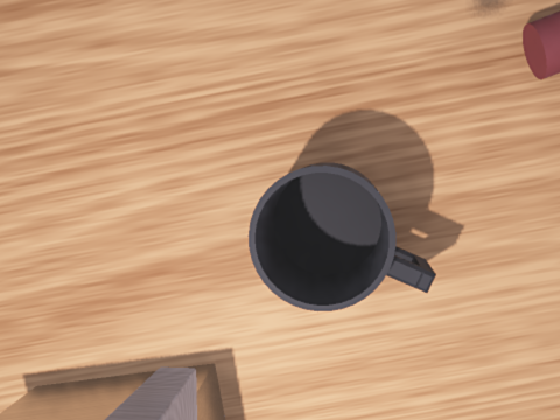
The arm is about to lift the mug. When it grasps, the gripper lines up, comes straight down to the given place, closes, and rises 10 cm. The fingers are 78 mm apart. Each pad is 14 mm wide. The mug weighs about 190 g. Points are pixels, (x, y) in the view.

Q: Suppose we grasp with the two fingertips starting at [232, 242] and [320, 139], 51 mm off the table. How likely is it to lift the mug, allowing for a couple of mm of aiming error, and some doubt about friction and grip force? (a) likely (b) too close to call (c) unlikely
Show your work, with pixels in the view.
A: Way in: clear.
The fingers overlap it by 28 mm from their tips.
They meet a corner or a slope.
That's too steep for friction to hold.
Answer: c
